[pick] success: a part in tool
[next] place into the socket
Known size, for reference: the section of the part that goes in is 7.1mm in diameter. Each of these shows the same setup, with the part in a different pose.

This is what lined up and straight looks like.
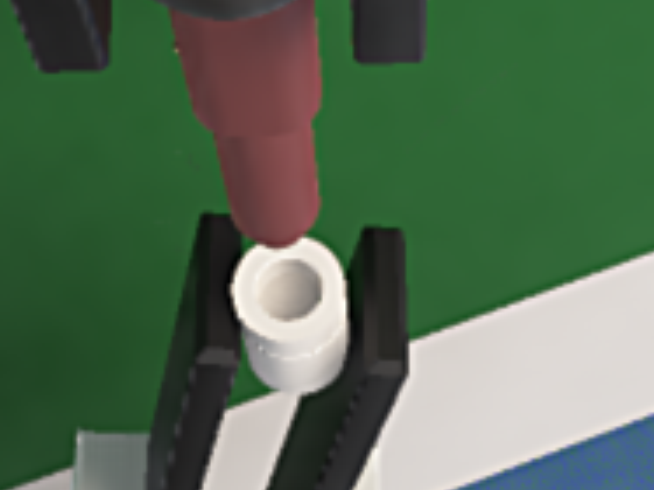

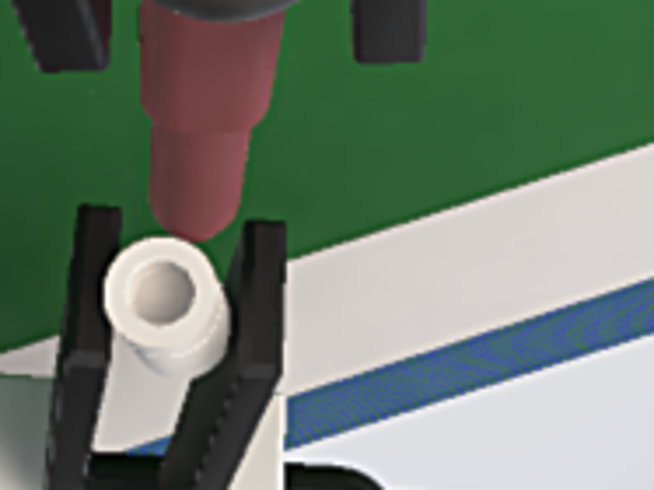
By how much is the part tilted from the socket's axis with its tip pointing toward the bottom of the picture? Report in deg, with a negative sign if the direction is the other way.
6

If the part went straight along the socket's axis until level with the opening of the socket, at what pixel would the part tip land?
(211, 259)

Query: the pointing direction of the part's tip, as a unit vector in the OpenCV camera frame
[-0.16, 0.40, 0.90]

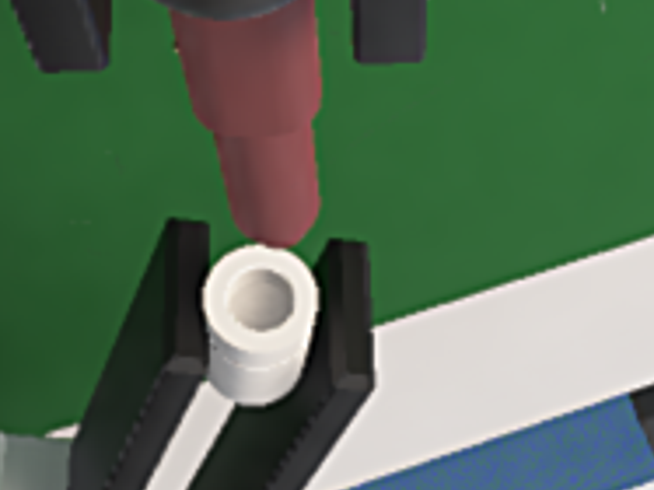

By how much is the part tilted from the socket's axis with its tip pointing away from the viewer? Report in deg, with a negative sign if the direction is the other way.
1

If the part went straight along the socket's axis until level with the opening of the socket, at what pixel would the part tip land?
(268, 284)

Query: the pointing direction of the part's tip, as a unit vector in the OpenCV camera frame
[-0.02, 0.42, 0.91]
